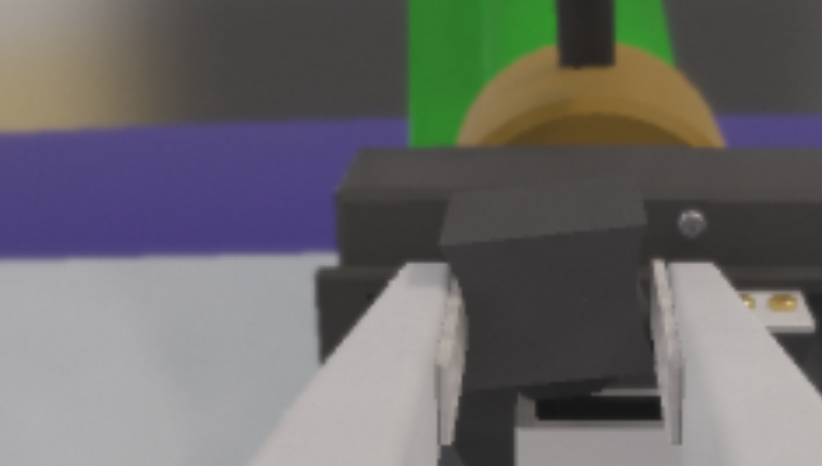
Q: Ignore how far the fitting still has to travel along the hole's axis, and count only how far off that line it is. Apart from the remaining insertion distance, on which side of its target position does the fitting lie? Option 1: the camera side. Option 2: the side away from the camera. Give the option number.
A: 2

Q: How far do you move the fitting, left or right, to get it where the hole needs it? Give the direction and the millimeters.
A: 7.2 mm right

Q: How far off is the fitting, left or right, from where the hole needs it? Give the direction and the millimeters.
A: 7.2 mm left

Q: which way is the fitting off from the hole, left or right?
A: left

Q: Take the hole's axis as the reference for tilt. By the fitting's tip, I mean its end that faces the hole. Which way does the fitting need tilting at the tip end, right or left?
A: Left

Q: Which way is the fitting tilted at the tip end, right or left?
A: Right

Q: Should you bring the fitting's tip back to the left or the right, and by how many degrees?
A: The left, 6°
